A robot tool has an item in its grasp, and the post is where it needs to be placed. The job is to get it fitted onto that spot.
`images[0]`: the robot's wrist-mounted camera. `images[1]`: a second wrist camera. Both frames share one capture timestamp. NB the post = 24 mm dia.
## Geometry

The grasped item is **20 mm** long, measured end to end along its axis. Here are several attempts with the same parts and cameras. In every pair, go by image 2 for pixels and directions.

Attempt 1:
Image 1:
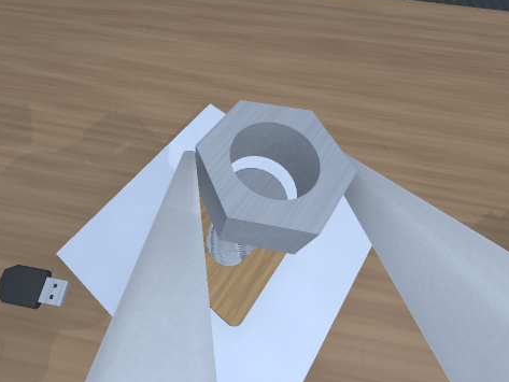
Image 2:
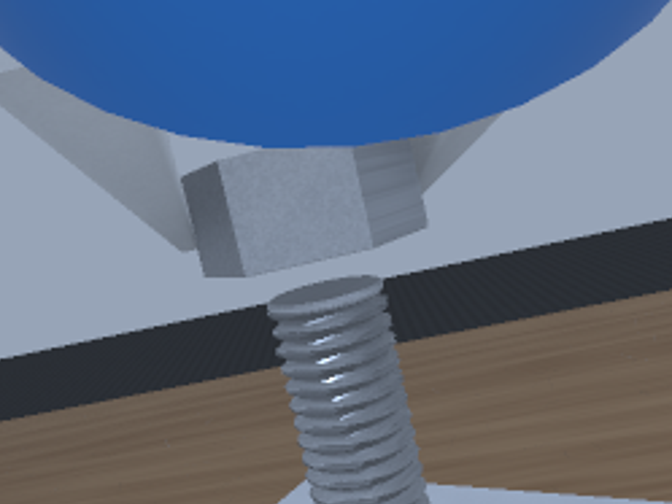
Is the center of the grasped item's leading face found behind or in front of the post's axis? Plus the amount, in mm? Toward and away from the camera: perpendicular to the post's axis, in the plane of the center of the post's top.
0 mm

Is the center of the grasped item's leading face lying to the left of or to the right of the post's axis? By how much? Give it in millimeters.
0 mm

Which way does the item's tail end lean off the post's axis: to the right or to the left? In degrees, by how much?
Left, 1°

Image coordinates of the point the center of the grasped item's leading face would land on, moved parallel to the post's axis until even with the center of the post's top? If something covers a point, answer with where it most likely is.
(321, 290)

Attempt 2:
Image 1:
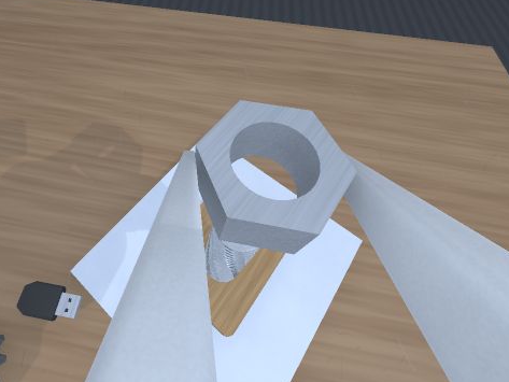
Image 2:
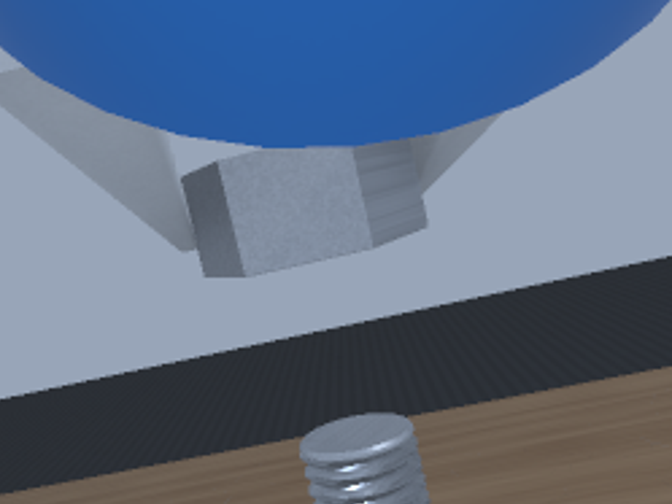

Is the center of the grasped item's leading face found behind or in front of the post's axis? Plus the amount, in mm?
0 mm

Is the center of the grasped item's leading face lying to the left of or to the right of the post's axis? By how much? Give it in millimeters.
0 mm

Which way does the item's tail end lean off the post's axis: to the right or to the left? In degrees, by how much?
0°

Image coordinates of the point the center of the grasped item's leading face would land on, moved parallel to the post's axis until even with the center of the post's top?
(354, 432)
